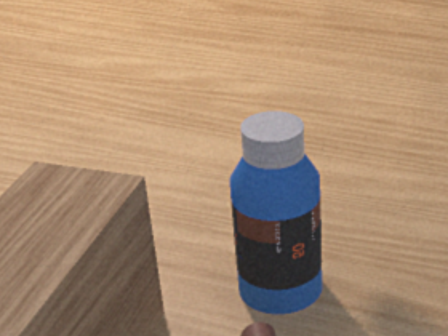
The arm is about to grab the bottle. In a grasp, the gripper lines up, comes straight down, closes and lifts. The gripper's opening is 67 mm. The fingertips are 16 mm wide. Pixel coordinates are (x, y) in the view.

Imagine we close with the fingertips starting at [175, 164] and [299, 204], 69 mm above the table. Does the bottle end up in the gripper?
No.
